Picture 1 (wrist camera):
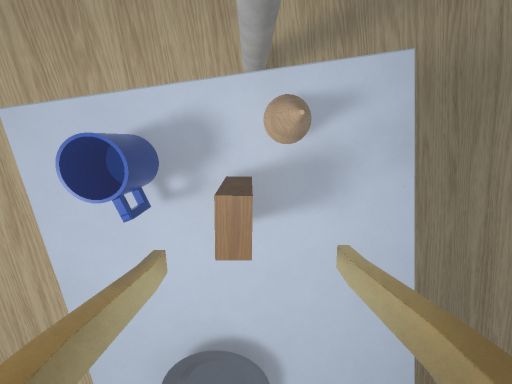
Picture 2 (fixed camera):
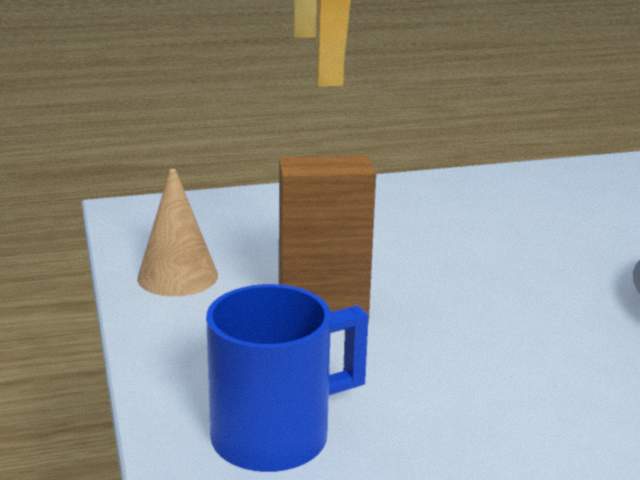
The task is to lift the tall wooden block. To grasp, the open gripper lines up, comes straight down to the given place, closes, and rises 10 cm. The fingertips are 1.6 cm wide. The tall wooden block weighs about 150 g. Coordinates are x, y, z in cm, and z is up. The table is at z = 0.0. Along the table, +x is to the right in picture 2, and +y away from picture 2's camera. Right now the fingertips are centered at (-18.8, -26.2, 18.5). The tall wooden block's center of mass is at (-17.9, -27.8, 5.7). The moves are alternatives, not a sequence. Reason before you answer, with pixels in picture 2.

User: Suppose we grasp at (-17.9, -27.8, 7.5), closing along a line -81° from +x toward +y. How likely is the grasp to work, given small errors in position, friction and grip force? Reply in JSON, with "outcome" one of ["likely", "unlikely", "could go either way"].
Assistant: Open fingertips: (314, 188) and (338, 253)
Their height above the table: 7.5 cm
Way in: clear.
The fingers overlap it by 3.9 cm from their tips.
Width at the pads: 3.4 cm
Once gripped, the pads press on it head-on.
Weight: about 150 g
Center of mass: (324, 241), 0.1 cm horizontally from the middle of where it's gripped
The pads can hold that.
Answer: {"outcome": "likely"}

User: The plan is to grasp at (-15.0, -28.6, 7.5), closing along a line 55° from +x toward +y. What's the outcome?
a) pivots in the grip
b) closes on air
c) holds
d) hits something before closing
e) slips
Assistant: Open fingertips: (323, 252) and (407, 200)
Their height above the table: 7.5 cm
Way in: clear.
The fingers overlap it by 4.0 cm from their tips.
They meet a corner or a slope.
That's too steep for friction to hold.
Answer: e

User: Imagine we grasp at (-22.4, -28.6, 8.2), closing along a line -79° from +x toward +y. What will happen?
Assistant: Open fingertips: (250, 183) and (271, 248)
Their height above the table: 8.2 cm
Way in: clear.
Between the pads: nothing. They close 0.5 cm to the side of it.
Answer: The fingers miss it, and close on air.

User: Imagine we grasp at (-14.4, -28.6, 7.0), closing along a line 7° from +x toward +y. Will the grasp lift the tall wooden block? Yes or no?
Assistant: Open fingertips: (298, 234) and (451, 228)
Their height above the table: 7.0 cm
Way in: a finger hits the tall wooden block at (300, 176).
Answer: No

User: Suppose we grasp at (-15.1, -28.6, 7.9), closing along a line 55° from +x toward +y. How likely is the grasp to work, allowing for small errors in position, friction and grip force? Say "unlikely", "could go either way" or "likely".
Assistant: Open fingertips: (321, 246) and (406, 194)
Their height above the table: 7.9 cm
Way in: clear.
The fingers overlap it by 3.6 cm from their tips.
They meet a corner or a slope.
That's too steep for friction to hold.
Answer: unlikely

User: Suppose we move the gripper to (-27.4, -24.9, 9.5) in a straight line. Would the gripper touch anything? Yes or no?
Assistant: Path of the gripper's tip: (316, 58) to (192, 173)
Height above the table: 18.5 cm to 9.5 cm
Nothing is in the way.
Answer: No
